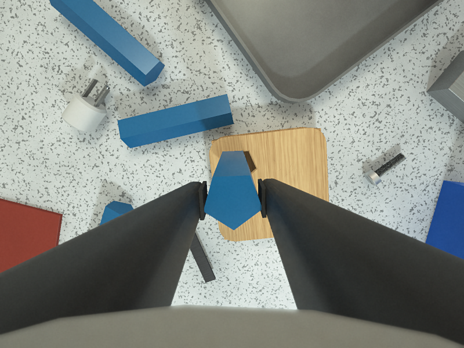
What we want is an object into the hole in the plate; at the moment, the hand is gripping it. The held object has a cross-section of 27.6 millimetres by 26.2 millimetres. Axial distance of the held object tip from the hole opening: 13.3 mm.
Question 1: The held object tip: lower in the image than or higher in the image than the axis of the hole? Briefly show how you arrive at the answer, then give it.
Tip at (233, 164), hole at (240, 165)
Gap along the axis ≈ 13.3 mm
Pushed straight in, it lands at (233, 162)
Its miss has a component of 2.9 px toward the top of the picture
Scale that way ≈ 1.1 px/mm
Offset = 2.9 / 1.1 = 2.6 mm
Answer: higher

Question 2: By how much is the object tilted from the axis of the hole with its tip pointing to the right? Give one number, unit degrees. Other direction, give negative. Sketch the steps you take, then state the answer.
Tip at (233, 164)
50 mm back along its center line: (233, 177)
If it were straight, that would be at (233, 177)
The difference has a component of 0.0 px to the right
At about 1.54 px/mm, that's 0.0 / 1.54 = 0.0 mm
Its rear end leans asin(0.0 / 50) = 0° that way
Answer: 0
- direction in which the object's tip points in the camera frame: [0.01, -0.20, 0.98]
